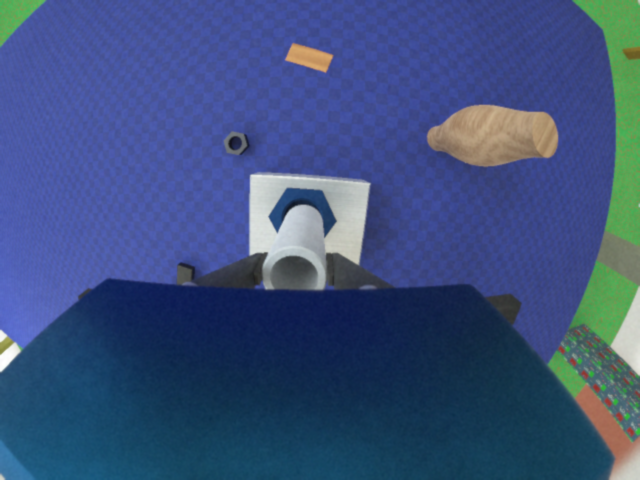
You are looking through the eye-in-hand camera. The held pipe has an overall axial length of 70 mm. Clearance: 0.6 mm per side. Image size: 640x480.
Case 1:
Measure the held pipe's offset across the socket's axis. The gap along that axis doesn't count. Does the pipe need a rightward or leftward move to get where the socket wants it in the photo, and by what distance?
Leftward, 1.3 mm
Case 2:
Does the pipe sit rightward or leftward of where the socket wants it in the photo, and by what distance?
Rightward, 1.3 mm
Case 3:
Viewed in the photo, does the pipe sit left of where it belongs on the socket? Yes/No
No
